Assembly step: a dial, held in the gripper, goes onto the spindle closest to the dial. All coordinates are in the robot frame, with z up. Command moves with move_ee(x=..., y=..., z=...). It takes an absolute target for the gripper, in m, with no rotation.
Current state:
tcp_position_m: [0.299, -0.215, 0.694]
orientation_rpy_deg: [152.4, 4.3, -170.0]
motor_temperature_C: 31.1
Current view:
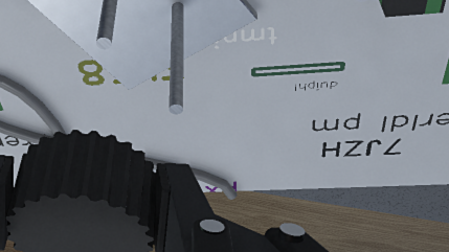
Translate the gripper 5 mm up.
move_ee(x=0.299, y=-0.215, z=0.699)
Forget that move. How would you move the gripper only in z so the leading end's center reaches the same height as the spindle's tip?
move_ee(x=0.299, y=-0.215, z=0.638)
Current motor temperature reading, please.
31.1 C
